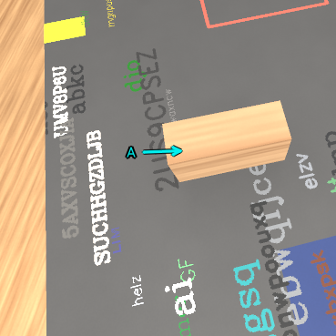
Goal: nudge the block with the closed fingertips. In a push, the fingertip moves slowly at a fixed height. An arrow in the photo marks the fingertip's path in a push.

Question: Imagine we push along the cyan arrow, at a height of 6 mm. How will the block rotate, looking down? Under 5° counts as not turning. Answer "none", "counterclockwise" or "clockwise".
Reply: none
